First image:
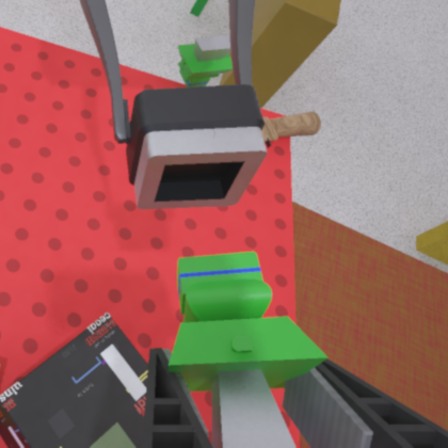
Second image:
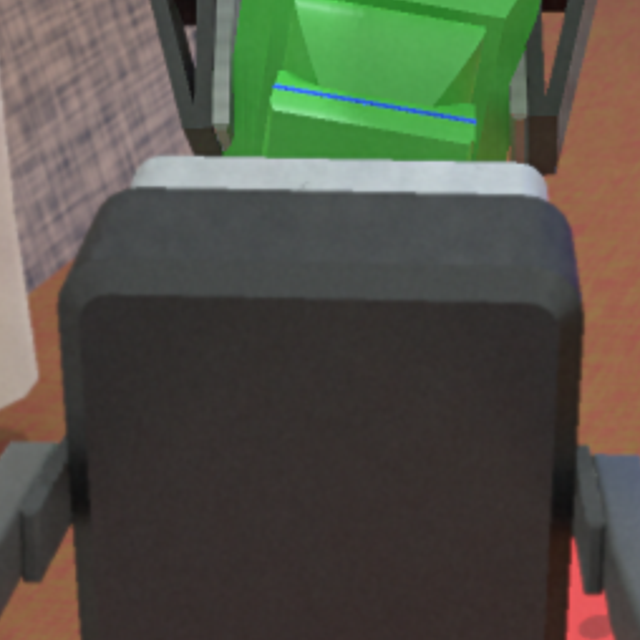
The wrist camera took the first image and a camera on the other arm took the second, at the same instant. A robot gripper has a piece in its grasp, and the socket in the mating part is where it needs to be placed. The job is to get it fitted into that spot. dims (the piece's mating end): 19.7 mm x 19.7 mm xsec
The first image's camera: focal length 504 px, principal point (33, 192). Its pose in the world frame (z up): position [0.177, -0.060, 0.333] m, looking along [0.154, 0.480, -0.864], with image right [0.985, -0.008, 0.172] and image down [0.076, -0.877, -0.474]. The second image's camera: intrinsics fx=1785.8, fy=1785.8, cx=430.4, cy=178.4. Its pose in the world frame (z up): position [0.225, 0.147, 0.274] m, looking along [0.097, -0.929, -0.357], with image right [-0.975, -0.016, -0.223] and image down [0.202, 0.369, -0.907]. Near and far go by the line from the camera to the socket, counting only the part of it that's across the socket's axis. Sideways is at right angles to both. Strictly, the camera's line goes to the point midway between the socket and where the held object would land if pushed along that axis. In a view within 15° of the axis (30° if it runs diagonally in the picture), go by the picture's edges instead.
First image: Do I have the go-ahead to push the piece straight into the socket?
Not yet. Twist the piece 9 degrees clockwise, as seen from its back end. Then push it straight in.
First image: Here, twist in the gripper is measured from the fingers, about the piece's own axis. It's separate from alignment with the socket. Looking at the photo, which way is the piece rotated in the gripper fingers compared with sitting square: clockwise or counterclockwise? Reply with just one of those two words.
counterclockwise
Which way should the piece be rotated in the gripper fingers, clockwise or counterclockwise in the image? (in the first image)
Clockwise
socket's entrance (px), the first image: (196, 182)
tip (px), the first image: (213, 266)
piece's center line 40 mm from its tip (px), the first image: (243, 425)
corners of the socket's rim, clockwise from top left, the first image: (164, 164), (245, 161), (224, 199), (153, 201)
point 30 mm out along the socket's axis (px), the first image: (214, 277)
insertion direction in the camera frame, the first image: [-0.01, -0.87, 0.49]
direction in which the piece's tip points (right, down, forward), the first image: [-0.01, -0.87, 0.49]
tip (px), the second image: (355, 216)
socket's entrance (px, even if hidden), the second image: (340, 344)
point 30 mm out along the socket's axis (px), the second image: (359, 201)
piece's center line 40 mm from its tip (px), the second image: (375, 81)
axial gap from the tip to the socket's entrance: 26.9 mm
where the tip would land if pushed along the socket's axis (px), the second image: (338, 347)
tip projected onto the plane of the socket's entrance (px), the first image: (196, 183)
